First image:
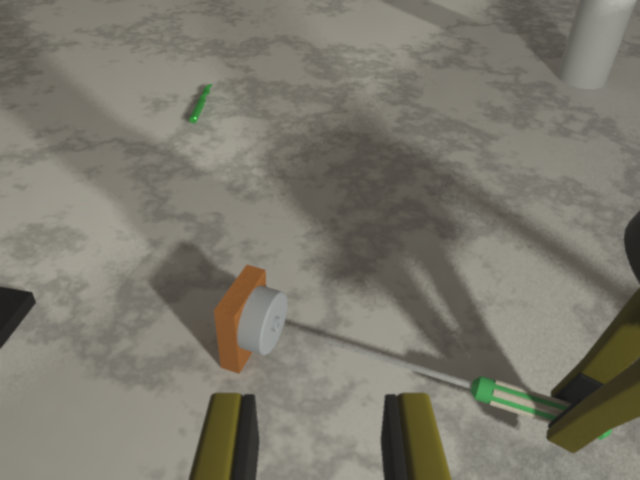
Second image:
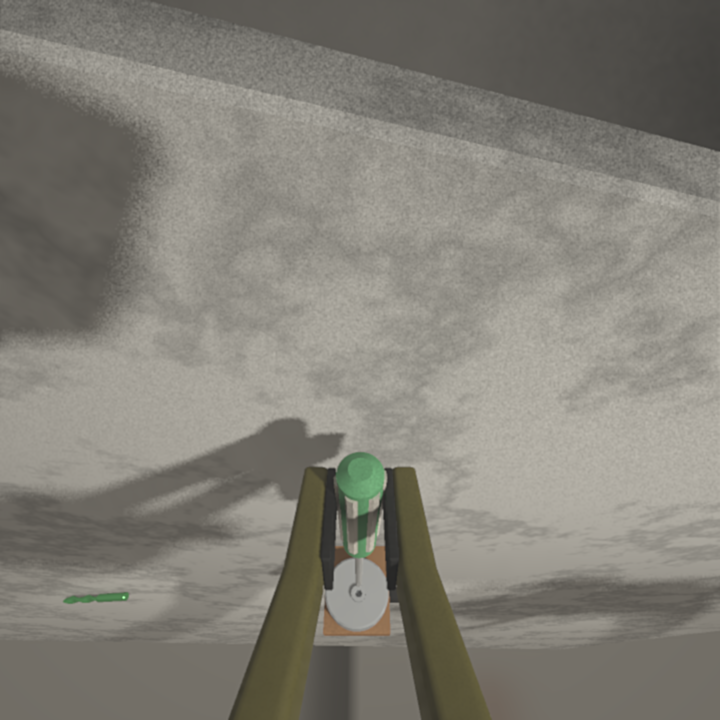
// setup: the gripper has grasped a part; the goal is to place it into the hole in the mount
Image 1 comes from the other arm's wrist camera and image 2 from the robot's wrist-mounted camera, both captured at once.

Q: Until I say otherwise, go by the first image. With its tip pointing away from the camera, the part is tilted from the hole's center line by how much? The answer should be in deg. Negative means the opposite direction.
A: 0
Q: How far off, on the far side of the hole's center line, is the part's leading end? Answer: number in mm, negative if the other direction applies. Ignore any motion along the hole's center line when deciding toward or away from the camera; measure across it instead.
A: -0.1
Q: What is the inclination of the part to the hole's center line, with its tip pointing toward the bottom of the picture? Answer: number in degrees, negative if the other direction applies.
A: 0
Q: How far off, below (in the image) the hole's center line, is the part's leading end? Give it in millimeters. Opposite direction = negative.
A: +0.1
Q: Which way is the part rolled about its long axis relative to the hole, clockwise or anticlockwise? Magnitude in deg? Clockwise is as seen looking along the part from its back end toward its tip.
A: Can't tell exactly from this view: somewhere between 26° clockwise and 13° anticlockwise. I'd look again from closer, or from another side.
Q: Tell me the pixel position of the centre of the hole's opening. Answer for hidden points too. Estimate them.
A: (278, 324)
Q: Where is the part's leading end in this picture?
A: (325, 339)
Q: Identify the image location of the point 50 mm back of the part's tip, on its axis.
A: (419, 369)
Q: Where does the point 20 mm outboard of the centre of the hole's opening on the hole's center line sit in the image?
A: (313, 335)
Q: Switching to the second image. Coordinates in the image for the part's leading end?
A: (358, 583)
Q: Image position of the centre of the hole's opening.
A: (358, 593)
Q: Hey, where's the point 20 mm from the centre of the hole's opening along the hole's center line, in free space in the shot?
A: (358, 586)
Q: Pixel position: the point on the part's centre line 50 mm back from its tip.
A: (358, 559)
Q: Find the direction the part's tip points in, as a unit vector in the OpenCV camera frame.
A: [-0.01, 0.61, 0.79]
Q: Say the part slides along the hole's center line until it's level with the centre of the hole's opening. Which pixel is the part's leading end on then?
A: (358, 593)
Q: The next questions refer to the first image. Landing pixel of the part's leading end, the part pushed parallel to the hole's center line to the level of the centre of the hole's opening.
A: (278, 324)
